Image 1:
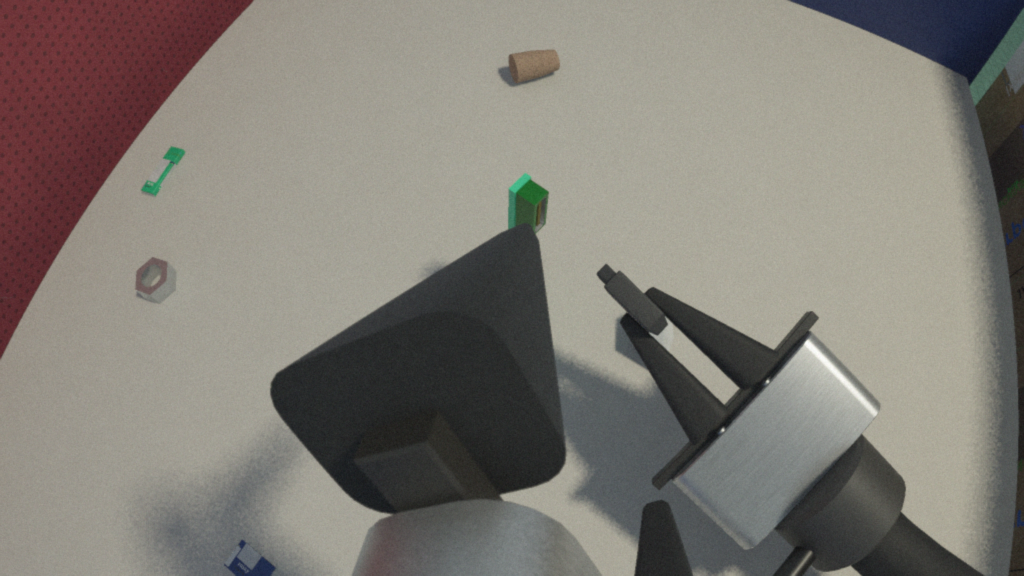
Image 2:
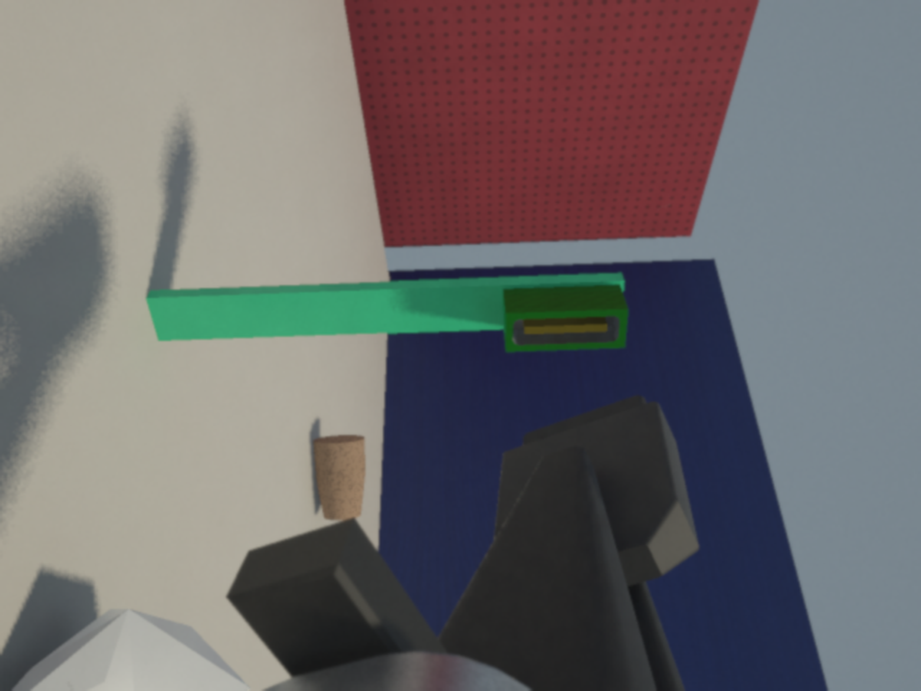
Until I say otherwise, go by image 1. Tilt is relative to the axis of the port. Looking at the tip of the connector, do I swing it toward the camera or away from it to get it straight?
Away
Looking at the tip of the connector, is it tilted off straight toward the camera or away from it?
Toward
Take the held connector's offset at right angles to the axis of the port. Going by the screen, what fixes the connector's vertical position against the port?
Bring it higher
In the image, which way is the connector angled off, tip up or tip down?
Tip up
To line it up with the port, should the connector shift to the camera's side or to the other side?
the other side
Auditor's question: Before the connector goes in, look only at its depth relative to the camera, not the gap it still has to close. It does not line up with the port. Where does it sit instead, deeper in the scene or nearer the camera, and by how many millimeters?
Nearer the camera, 1.9 mm
